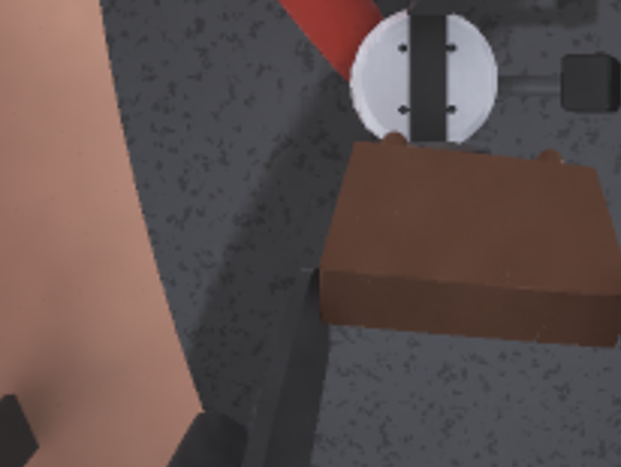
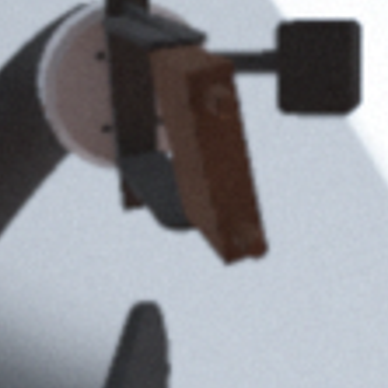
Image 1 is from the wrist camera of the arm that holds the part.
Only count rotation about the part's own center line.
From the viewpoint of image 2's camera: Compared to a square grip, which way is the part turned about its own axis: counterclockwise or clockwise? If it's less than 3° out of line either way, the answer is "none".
counterclockwise

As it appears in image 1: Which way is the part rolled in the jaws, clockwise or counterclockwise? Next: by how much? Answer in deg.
clockwise, 8.2°

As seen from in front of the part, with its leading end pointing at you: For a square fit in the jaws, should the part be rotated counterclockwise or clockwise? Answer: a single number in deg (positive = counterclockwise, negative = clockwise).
-8.2
